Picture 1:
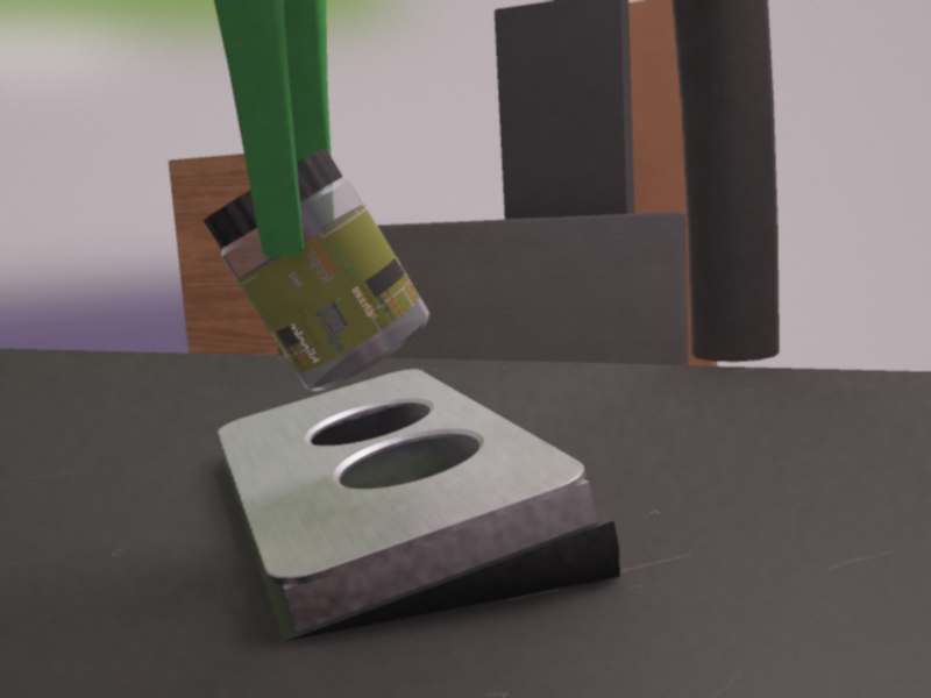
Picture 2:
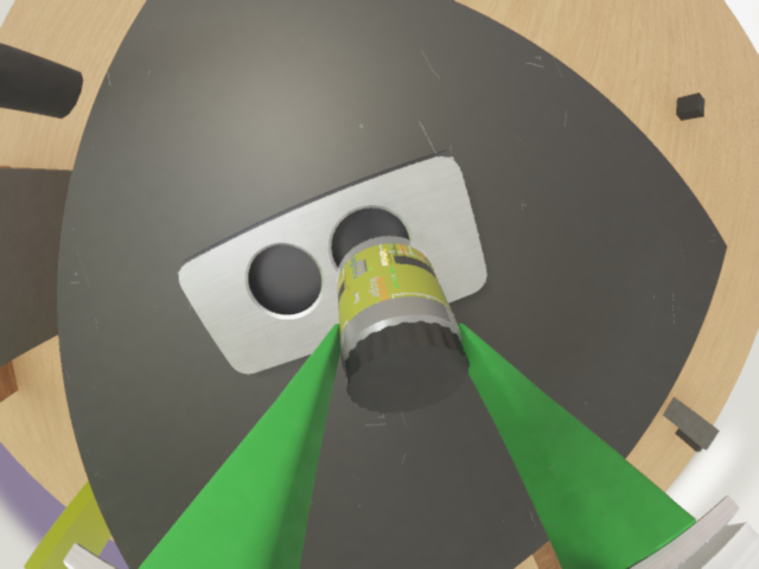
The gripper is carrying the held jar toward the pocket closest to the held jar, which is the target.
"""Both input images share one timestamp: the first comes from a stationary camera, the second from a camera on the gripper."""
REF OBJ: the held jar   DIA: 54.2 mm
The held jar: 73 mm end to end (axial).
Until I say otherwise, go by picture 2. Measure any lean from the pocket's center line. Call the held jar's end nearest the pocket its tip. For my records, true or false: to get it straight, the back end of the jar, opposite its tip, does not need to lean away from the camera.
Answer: True
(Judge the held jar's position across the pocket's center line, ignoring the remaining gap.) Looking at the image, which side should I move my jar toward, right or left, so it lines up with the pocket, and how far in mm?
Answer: Left, 2.3 mm
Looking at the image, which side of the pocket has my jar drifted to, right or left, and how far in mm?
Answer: Right, 2.3 mm
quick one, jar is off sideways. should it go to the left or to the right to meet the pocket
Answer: to the left
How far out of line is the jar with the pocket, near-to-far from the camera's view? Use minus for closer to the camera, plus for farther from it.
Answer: +4.7 mm
